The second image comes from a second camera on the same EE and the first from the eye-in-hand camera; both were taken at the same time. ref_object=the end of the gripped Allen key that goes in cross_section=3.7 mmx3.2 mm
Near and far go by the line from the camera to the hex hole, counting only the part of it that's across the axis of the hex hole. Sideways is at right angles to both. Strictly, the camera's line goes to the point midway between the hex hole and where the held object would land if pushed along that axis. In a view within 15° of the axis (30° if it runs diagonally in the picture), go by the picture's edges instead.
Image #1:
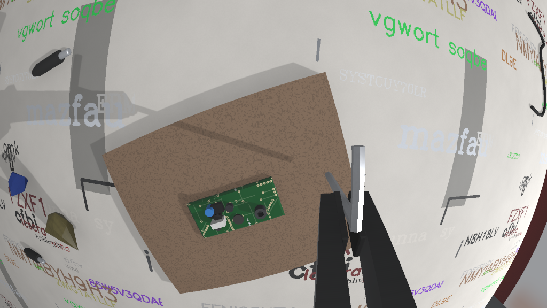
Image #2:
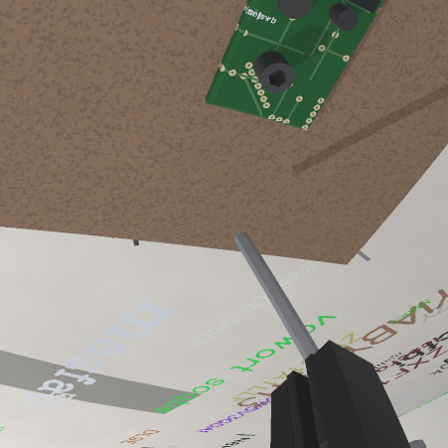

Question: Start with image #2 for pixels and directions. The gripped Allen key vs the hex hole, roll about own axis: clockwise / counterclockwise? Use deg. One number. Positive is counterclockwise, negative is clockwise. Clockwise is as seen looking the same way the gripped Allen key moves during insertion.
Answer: -15
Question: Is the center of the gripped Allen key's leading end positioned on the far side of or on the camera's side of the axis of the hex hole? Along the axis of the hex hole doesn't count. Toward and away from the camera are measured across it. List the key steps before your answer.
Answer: Image #2: tip at x=240, y=236, hex hole at x=278, y=78
Image #1: tip at x=328, y=174, hex hole at x=260, y=214
Let g be the gap along the axis, d the offset away from image #2's camera, and s the offset to the right in image #2
s ≈ -20.4 mm
In image #2 it looks 27.6 mm out along the axis: 0.54 g + 0.82 d + 0.19 s = 27.6
In image #1 it looks -18.4 mm out along the axis: 0.47 g - 0.75 d - 0.45 s = -18.4
Solving: g = 1.3 mm, d = 37.6 mm
Answer: Far side
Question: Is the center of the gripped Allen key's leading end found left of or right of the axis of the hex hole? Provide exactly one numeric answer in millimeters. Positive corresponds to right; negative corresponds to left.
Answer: -20.4
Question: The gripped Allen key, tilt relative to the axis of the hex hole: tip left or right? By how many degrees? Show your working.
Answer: Tip at x=240, y=236
30 mm back along its center line: x=297, y=330
If it were straight, that would be at x=271, y=342
The difference has a component of 28.6 px right
At about 4.76 px/mm, that's 28.6 / 4.76 = 6.0 mm
Its back end leans asin(6.0 / 30) = 12° that way, so its tip points left
Answer: 12° left
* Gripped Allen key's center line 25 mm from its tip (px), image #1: x=335, y=187
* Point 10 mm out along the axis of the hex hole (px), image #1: x=261, y=223
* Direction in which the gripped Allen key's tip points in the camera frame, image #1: [0.08, -0.12, 0.99]
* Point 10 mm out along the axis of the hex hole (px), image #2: x=295, y=105
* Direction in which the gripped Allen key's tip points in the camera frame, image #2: [-0.34, -0.71, 0.62]
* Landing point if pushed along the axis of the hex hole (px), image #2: x=239, y=232
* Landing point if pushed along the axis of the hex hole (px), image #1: x=327, y=173
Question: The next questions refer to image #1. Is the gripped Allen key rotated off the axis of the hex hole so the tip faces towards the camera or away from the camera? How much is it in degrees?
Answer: 9° away
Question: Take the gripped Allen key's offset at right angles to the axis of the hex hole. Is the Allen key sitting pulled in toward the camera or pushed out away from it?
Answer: Pulled in toward the camera, 7.6 mm.
